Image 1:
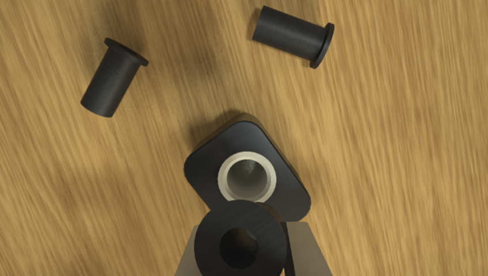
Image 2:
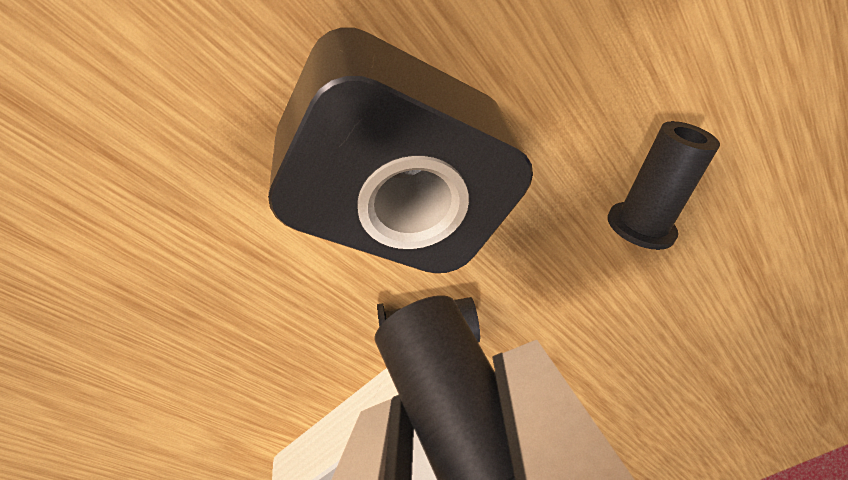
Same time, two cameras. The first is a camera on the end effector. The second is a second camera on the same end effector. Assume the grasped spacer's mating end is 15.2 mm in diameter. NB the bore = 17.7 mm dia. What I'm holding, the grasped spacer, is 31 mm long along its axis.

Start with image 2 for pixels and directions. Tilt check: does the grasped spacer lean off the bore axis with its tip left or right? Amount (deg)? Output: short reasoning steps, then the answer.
Tip at (415,322)
20 mm back along its center line: (471,431)
If it were straight, that would be at (435,430)
The difference has a component of 34.6 px right
At about 6.8 px/mm, that's 34.6 / 6.8 = 5.1 mm
Its tail end leans asin(5.1 / 20) = 15° that way, so its tip points left
Answer: left, 15°
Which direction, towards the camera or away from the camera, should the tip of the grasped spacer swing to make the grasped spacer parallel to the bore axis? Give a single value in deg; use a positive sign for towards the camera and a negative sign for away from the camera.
-16
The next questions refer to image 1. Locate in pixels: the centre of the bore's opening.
(247,179)
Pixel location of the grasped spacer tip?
(258,226)
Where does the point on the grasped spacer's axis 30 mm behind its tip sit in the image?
(240,246)
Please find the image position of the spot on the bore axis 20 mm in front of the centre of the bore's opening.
(247,198)
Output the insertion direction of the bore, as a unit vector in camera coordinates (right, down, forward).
[0.02, -0.20, 0.98]
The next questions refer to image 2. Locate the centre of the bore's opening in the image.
(414,207)
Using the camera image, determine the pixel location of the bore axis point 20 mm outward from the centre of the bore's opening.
(428,268)
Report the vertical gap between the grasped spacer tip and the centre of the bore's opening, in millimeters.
34.5 mm
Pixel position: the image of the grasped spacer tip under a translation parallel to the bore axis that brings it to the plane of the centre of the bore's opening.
(393,202)
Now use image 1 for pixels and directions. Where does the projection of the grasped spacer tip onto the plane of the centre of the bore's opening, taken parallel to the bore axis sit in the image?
(255,187)
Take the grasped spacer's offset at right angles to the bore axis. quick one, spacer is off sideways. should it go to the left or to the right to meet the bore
to the left
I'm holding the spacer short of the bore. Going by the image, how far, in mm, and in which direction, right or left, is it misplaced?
3.3 mm, right
